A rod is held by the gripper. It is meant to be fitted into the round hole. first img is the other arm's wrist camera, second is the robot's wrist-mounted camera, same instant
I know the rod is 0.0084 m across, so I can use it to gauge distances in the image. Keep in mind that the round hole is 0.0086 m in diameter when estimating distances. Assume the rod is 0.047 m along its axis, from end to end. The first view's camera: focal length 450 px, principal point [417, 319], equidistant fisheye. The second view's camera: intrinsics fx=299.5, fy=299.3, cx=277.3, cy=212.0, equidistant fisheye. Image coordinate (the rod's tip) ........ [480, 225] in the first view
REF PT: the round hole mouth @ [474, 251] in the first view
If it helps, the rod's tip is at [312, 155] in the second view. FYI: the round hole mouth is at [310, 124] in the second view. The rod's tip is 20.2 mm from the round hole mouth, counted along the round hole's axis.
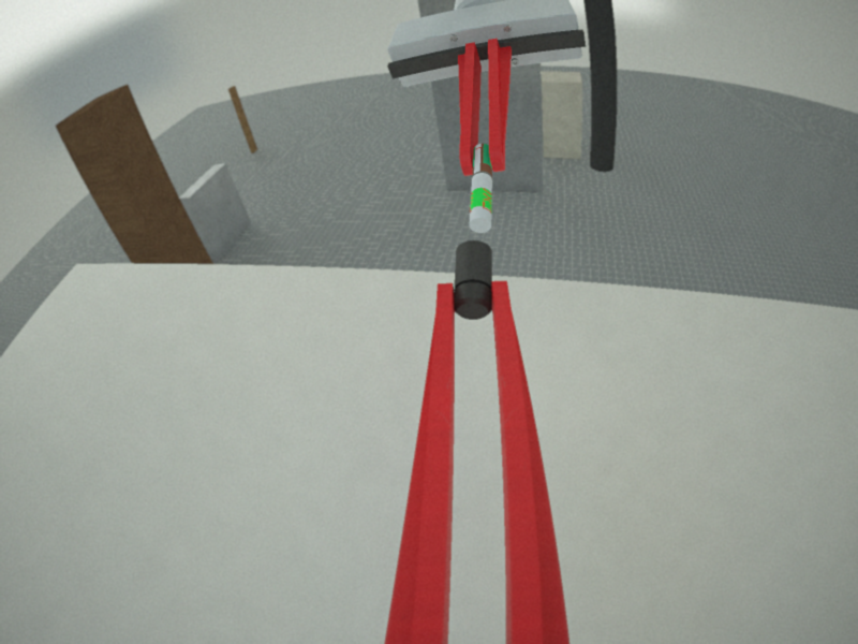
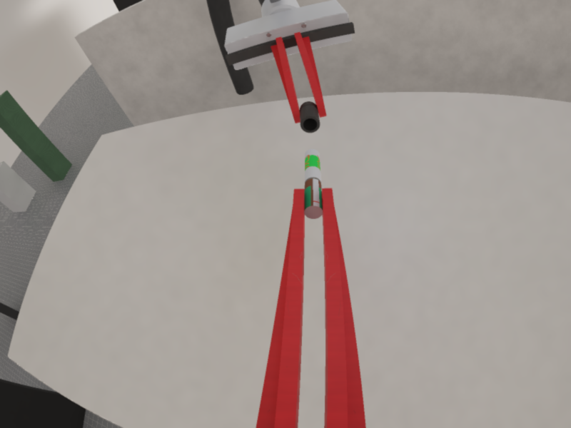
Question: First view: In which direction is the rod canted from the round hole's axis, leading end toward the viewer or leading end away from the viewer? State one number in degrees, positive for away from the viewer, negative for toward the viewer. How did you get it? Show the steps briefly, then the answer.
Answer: Leading end at [480, 225]
30 mm back along its center line: [482, 174]
If it were straight, that would be at [480, 174]
The difference has a component of 0.3 px away from the viewer
At about 1.76 px/mm, that's 0.3 / 1.76 = 0.2 mm
Its rear end leans asin(0.2 / 30) = 0° that way
Final answer: 0
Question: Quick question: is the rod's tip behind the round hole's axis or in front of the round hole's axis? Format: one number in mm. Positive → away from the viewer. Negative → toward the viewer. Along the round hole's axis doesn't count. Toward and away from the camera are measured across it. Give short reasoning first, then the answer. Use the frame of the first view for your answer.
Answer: The first view: leading end at [480, 225], round hole at [474, 251]
The second view: leading end at [312, 155], round hole at [310, 124]
Let g be the gap along the axis, d the offset away from the first view's camera, and s the offset to the right in the first view
s ≈ 2.1 mm
In the first view it looks 9.9 mm out along the axis: 0.77 g - 0.63 d + 0.01 s = 9.9
In the second view it looks 17.4 mm out along the axis: 0.46 g + 0.88 d + 0.16 s = 17.4
Solving: g = 20.1 mm, d = 8.9 mm
Final answer: 8.9
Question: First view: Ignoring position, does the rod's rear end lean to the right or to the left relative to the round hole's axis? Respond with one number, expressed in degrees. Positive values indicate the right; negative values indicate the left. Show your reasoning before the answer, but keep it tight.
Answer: Leading end at [480, 225]
30 mm back along its center line: [482, 174]
If it were straight, that would be at [480, 174]
The difference has a component of 2.0 px to the right
At about 2.36 px/mm, that's 2.0 / 2.36 = 0.8 mm
Its rear end leans asin(0.8 / 30) = 2° that way, so its leading end points to the left
Final answer: 2
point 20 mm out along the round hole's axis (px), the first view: [474, 209]
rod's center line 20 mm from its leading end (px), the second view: [312, 176]
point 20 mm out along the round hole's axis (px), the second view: [311, 140]
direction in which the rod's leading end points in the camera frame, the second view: [0.07, -0.70, 0.71]
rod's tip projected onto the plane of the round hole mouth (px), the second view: [310, 137]
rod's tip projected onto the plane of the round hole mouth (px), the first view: [479, 267]
